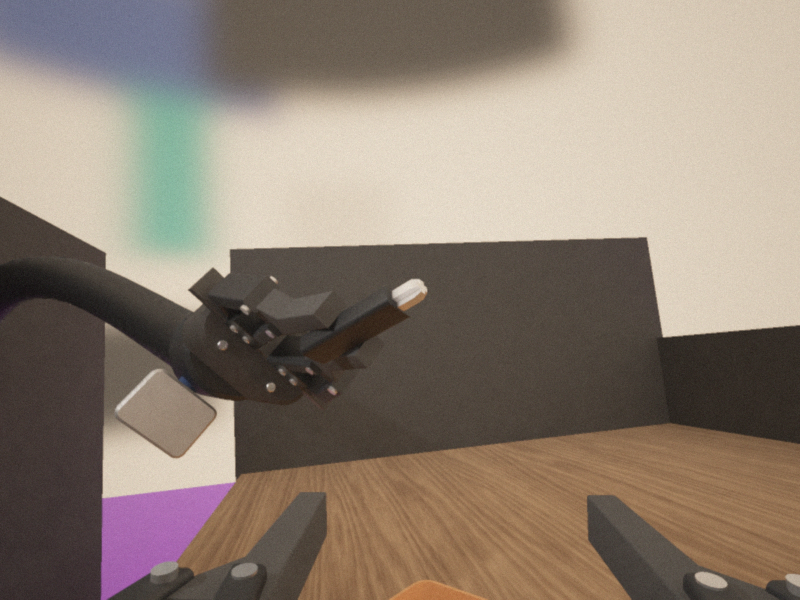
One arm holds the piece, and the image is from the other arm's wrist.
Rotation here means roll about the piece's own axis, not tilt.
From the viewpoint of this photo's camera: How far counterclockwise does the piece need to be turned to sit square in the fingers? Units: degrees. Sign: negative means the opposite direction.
-24
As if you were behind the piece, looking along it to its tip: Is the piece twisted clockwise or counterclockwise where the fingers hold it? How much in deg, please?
24° clockwise
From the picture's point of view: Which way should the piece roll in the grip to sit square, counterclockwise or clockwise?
clockwise
